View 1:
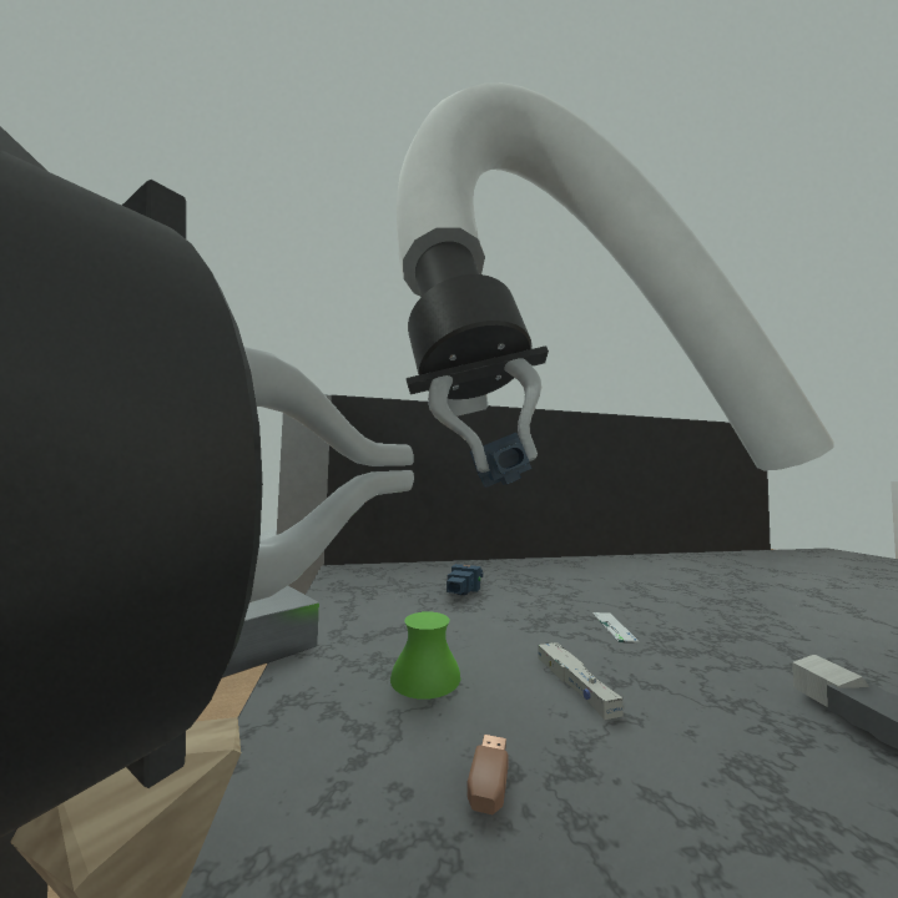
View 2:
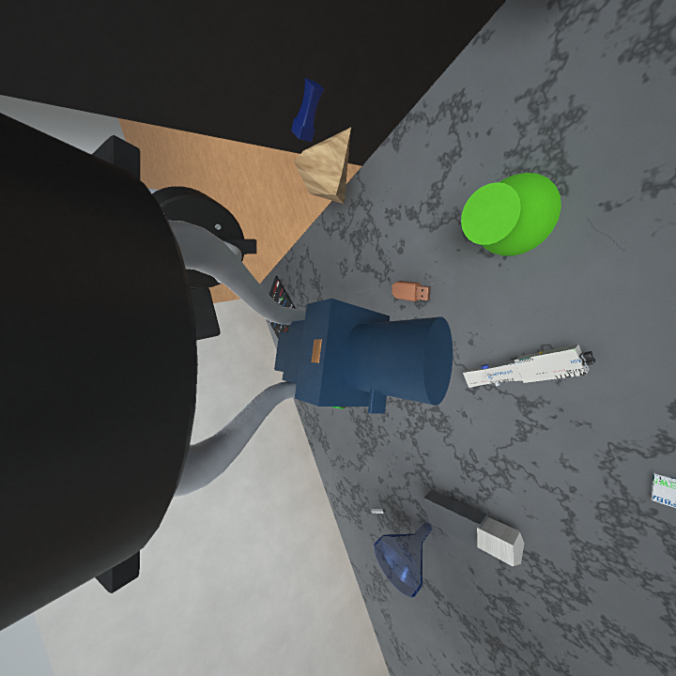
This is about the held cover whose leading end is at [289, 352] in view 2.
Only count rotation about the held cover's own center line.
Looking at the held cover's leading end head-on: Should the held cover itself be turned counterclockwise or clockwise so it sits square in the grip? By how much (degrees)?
clockwise, 8.5°
